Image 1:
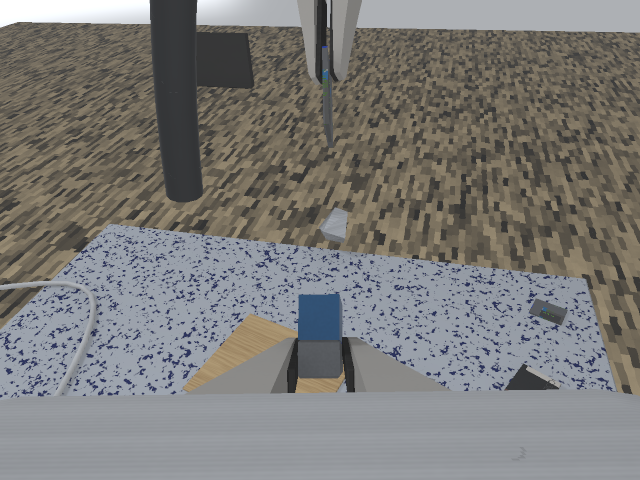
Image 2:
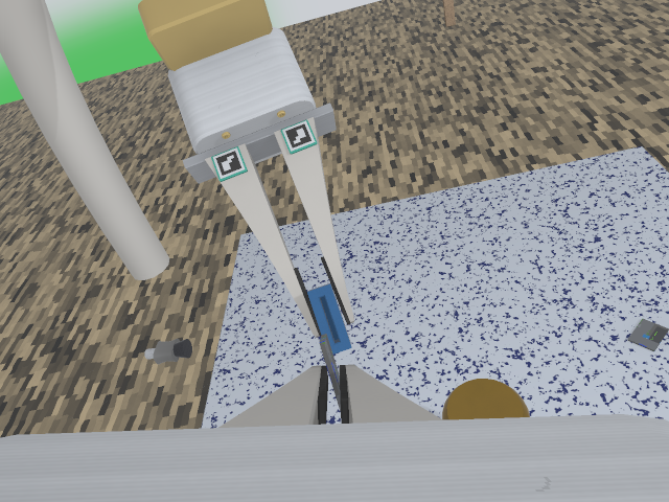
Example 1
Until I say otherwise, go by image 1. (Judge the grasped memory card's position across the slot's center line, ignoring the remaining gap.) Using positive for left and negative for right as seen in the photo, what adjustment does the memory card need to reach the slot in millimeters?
+2.1 mm

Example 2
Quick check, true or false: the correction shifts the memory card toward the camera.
True

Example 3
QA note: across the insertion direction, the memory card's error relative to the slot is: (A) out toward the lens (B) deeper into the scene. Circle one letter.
B

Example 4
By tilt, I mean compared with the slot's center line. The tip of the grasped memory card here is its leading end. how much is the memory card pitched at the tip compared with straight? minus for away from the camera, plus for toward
-2°
